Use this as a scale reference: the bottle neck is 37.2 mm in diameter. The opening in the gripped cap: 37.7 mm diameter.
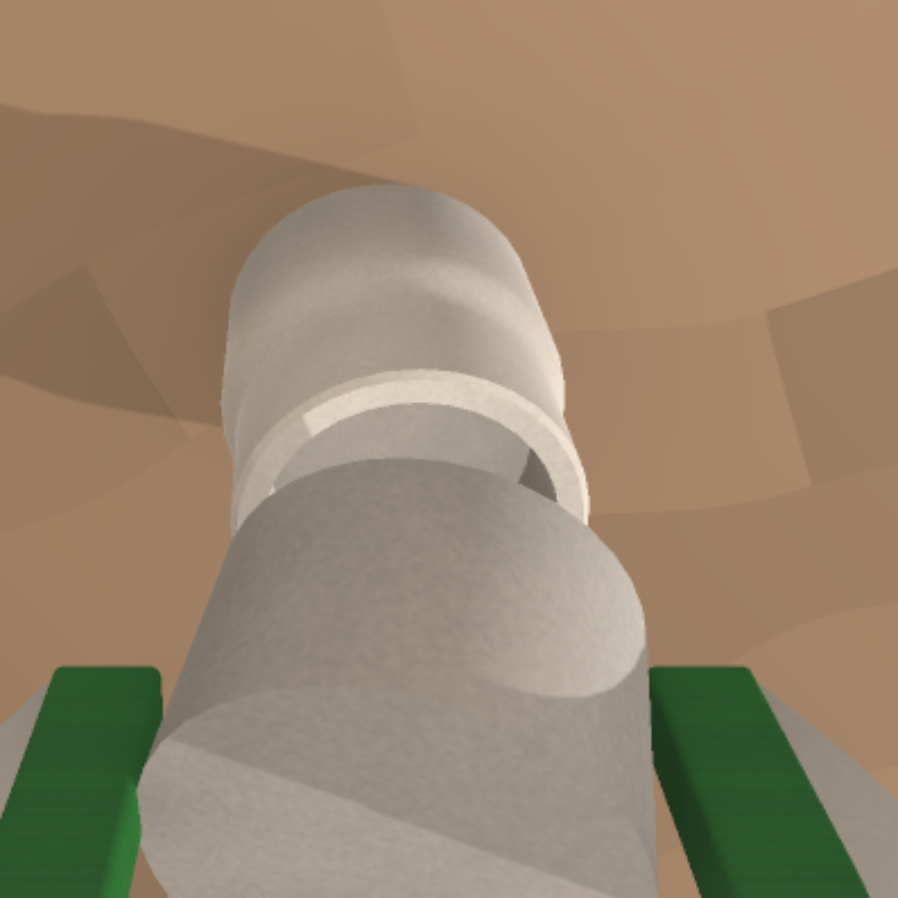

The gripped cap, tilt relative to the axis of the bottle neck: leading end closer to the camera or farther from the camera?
Closer
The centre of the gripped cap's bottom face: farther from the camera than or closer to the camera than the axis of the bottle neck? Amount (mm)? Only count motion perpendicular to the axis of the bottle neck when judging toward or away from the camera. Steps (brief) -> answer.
Leading end at (426, 623), bottle neck at (411, 528)
Gap along the axis ≈ 11.2 mm
Pushed straight on, it lands at (415, 545)
Its miss has a component of 17.6 px farther from the camera
Scale that way ≈ 7.69 px/mm
Offset = 17.6 / 7.69 = 2.3 mm
Final answer: Farther, 2.3 mm
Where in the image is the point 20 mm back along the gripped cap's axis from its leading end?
(395, 814)
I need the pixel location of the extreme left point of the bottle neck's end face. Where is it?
(240, 552)
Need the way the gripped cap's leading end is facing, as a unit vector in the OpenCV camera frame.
[0.19, -0.47, 0.86]
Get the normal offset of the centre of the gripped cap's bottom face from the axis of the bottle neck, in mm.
2.3 mm
